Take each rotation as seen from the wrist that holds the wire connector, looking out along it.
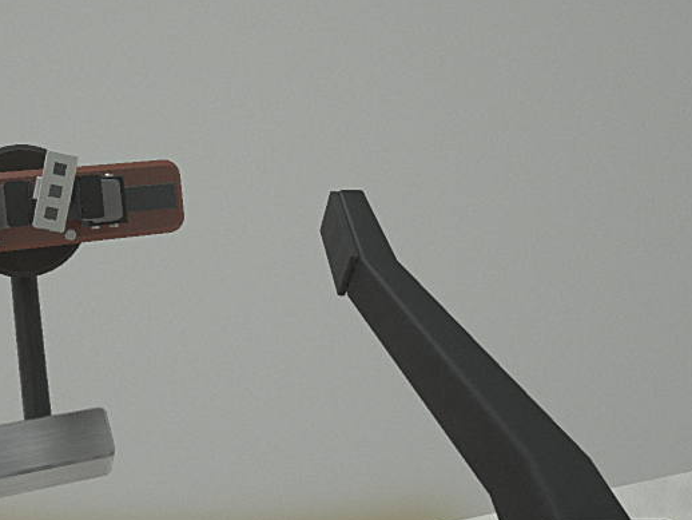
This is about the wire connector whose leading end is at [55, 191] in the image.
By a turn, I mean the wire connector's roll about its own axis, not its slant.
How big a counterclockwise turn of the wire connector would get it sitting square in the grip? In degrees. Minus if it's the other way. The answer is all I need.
-17
